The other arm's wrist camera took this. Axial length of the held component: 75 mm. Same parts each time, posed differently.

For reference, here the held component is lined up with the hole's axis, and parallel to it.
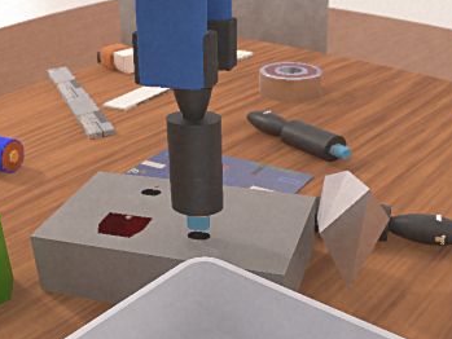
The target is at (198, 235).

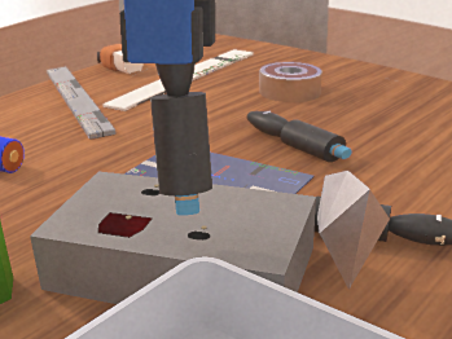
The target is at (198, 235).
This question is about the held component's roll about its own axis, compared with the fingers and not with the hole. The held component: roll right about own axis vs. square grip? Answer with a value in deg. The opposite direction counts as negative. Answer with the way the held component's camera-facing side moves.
17
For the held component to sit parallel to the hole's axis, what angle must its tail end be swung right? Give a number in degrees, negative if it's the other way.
2
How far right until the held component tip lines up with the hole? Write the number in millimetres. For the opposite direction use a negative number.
3
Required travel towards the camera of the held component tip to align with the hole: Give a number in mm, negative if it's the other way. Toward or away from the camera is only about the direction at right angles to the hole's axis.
-1
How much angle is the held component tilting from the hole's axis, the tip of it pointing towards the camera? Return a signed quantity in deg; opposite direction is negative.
11
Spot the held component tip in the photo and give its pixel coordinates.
(188, 212)
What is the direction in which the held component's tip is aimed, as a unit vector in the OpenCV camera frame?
[0.05, 0.93, 0.36]
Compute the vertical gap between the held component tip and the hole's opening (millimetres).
10 mm

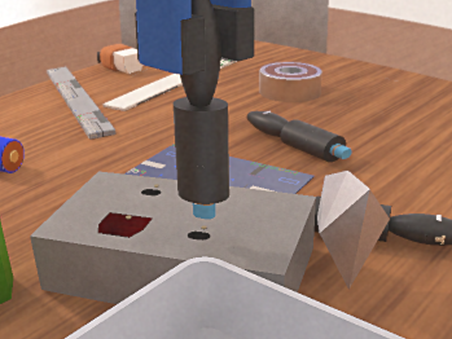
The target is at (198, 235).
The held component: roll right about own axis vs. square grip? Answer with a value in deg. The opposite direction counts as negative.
22
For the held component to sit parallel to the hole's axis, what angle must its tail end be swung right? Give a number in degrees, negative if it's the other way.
0
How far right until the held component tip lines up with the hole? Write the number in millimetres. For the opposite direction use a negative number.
-2
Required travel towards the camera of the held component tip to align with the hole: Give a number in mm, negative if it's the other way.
-1
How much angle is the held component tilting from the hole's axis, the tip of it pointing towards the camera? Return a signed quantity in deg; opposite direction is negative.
0
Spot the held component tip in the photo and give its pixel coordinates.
(204, 215)
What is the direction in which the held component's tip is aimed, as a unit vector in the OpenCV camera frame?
[-0.01, 0.85, 0.53]
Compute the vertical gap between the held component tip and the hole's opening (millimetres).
8 mm

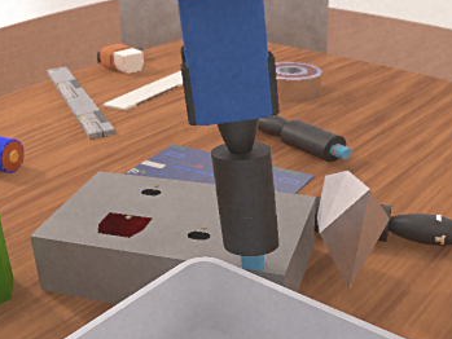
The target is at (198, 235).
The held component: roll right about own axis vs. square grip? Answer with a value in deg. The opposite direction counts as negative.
-25
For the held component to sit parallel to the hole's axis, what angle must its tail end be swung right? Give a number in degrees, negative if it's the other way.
5
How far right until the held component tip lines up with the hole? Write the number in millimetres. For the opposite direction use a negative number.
-18
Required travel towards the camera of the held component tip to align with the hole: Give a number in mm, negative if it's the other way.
-21
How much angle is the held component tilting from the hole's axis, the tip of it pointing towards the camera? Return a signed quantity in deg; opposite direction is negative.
1
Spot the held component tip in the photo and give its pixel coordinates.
(253, 265)
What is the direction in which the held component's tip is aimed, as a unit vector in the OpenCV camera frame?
[0.09, 0.85, 0.52]
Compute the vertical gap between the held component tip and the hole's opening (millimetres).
1 mm

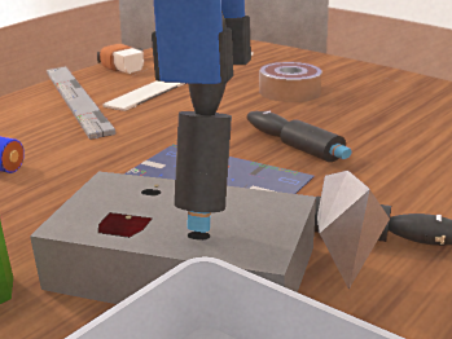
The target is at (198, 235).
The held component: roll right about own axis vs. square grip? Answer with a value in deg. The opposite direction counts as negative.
0
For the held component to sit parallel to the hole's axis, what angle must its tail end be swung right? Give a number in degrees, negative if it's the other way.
-6
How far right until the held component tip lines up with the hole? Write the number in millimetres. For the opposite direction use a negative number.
0
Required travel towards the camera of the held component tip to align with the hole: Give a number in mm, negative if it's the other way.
0
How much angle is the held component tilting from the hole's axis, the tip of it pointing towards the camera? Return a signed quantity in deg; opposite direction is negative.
12
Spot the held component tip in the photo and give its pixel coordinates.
(198, 229)
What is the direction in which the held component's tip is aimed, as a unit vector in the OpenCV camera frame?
[-0.08, 0.94, 0.32]
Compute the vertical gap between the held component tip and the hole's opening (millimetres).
3 mm

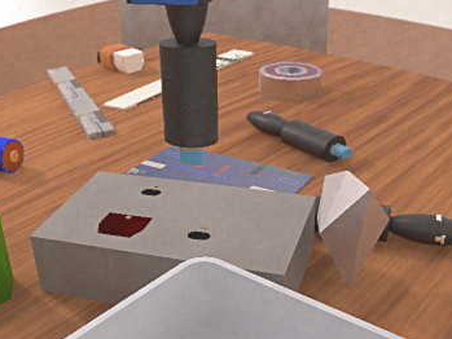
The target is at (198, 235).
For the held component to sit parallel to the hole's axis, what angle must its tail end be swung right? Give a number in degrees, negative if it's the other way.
0
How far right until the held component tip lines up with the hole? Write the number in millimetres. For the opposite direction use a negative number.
1
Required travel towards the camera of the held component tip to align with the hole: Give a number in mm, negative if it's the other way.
-1
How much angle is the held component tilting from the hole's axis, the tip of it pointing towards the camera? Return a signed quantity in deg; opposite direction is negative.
0
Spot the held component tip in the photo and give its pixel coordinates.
(192, 162)
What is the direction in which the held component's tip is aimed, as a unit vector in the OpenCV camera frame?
[-0.01, 0.85, 0.53]
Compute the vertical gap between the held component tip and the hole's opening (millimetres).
28 mm

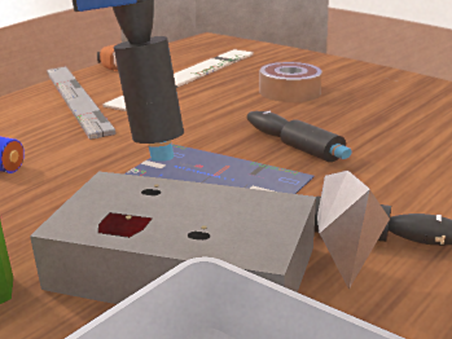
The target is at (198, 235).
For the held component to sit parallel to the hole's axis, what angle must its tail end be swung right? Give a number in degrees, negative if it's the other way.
7
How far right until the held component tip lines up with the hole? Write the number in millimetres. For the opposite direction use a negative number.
11
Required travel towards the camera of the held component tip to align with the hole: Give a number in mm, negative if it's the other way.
5
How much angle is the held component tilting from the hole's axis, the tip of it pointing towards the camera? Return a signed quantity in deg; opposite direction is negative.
3
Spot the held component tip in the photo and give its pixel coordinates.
(162, 158)
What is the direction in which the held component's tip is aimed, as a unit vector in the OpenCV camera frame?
[0.12, 0.86, 0.50]
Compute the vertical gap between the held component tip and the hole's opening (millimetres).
28 mm

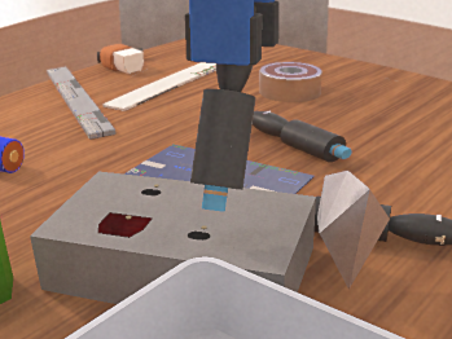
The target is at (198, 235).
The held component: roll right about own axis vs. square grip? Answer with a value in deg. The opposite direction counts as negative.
23
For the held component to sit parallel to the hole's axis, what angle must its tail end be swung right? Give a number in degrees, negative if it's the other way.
-10
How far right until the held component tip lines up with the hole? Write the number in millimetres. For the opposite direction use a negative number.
-5
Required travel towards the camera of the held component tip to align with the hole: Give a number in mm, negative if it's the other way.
-2
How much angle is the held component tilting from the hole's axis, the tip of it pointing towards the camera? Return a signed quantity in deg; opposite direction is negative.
27
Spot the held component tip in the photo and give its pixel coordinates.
(213, 210)
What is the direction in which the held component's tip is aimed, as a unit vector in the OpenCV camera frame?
[-0.14, 0.99, 0.07]
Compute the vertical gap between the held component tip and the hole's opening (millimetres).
11 mm
